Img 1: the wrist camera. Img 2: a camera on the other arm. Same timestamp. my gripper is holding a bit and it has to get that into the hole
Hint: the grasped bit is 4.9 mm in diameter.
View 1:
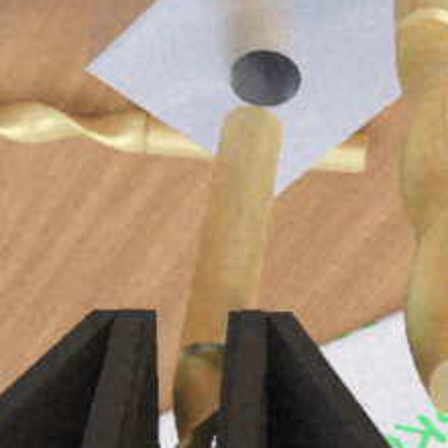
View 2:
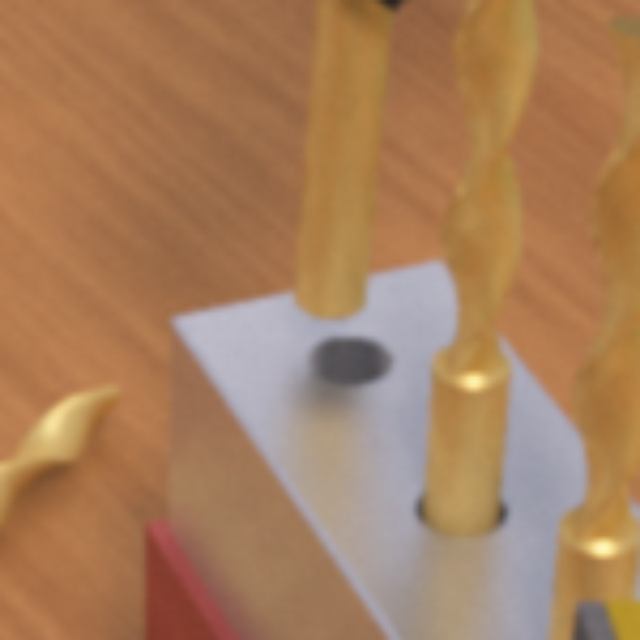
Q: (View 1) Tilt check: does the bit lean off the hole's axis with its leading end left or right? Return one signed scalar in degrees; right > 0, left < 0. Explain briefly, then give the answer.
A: Leading end at [253, 125]
30 mm back along its center line: [201, 415]
If it were straight, that would be at [240, 418]
The difference has a component of 39.0 px left
At about 14.7 px/mm, that's 39.0 / 14.7 = 2.7 mm
Its tail end leans asin(2.7 / 30) = 5° that way, so its leading end points right
So: 5
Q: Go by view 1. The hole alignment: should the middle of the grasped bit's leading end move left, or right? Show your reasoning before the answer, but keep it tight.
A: Leading end at [253, 125], hole at [264, 79]
Gap along the axis ≈ 3.2 mm
Pushed straight in, it lands at [254, 99]
Its miss has a component of 10.0 px left
Scale that way ≈ 12.61 px/mm
Offset = 10.0 / 12.61 = 0.8 mm
So: right
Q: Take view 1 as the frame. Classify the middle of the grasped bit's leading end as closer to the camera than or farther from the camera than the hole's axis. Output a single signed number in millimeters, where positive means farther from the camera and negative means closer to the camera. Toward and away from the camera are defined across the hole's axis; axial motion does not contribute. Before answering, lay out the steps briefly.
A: View 1: leading end at [253, 125], hole at [264, 79]
View 2: leading end at [329, 306], hole at [350, 360]
Let g be the gap along the axis, d the offset away from view 1's camera, and s the offset to the right in view 1
s ≈ -0.8 mm
In view 1 it looks 3.6 mm out along the axis: 0.64 g + 0.77 d = 3.6
In view 2 it looks -1.5 mm across the axis (right is positive): -0.9 d - 0.43 s = -1.5
Solving: g = 3.2 mm, d = 2.0 mm
So: 2.0
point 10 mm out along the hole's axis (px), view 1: [261, 165]
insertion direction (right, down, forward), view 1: [0.01, -0.77, 0.64]
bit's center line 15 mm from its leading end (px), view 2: [346, 98]
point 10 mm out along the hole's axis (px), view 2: [356, 231]
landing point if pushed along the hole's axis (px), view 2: [327, 345]
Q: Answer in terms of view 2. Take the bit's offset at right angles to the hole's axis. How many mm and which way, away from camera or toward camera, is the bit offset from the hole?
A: 1.6 mm away from the camera.
